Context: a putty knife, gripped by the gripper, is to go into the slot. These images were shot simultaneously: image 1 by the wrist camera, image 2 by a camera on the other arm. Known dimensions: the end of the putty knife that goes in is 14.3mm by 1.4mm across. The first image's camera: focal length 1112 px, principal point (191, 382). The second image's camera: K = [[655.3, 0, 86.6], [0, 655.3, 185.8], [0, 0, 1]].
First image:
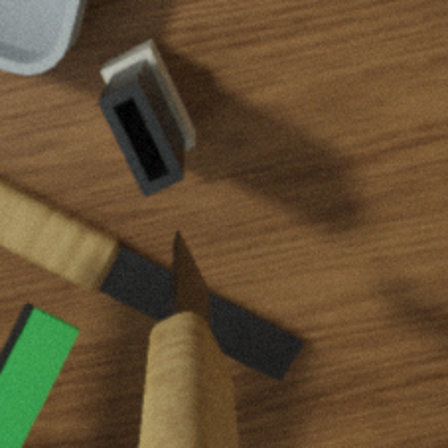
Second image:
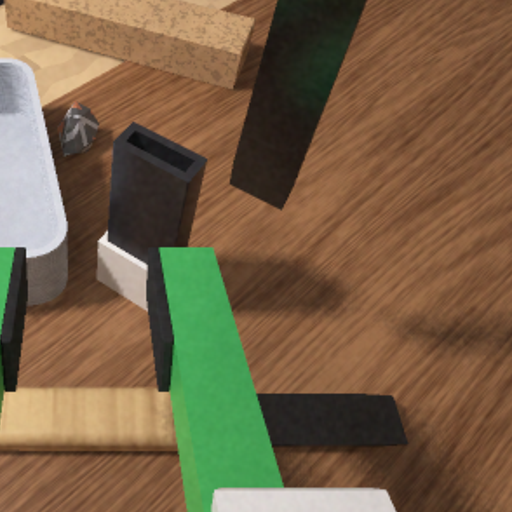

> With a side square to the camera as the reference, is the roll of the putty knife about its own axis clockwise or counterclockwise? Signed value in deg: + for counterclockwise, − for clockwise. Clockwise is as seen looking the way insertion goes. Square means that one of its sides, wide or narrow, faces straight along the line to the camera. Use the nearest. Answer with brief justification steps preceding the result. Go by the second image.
Across its tip, its midline runs from (229, 183) to (282, 209)
Square to the camera, that would run from (227, 187) to (284, 205)
So it's rolled about 12° clockwise
So: -12
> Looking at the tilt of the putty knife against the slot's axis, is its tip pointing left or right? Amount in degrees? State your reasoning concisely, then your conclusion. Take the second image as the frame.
Tip at (255, 196)
50 mm back along its center line: (315, 17)
If it were straight, that would be at (315, 17)
The difference has a component of 0.0 px right
At about 5.86 px/mm, that's 0.0 / 5.86 = 0.0 mm
Its rear end leans asin(0.0 / 50) = 0° that way
So: 0°
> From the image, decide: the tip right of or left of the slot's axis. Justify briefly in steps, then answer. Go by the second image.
Tip at (255, 196), slot at (159, 150)
Gap along the axis ≈ 2.6 mm
Pushed straight in, it lands at (253, 203)
Its miss has a component of 102.9 px right
Scale that way ≈ 4.12 px/mm
Offset = 102.9 / 4.12 = 25.0 mm
So: Right
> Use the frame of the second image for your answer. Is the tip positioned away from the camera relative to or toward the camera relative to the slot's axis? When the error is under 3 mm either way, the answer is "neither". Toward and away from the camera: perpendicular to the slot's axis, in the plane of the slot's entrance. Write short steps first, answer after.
Tip at (255, 196), slot at (159, 150)
Gap along the axis ≈ 2.6 mm
Pushed straight in, it lands at (253, 203)
Its miss has a component of 31.0 px toward the camera
Scale that way ≈ 3.02 px/mm
Offset = 31.0 / 3.02 = 10.3 mm
So: Toward
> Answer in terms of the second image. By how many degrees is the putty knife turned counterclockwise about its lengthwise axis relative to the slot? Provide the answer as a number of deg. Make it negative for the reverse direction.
1
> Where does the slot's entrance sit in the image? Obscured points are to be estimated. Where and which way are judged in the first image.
(141, 140)
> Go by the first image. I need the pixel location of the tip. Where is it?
(191, 257)
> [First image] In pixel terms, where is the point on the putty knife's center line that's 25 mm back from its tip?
(191, 292)
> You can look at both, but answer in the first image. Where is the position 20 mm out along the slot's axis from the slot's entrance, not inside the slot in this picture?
(137, 159)
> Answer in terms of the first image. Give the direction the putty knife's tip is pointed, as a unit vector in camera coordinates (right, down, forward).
[0.00, -0.38, 0.92]
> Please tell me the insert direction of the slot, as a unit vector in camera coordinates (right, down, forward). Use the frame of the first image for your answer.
[0.00, -0.38, 0.92]
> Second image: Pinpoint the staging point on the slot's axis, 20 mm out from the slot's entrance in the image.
(168, 91)
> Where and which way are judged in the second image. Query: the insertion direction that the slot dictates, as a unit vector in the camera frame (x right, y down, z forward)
[-0.01, 0.64, 0.77]
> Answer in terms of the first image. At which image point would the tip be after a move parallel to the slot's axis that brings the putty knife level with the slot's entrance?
(191, 254)
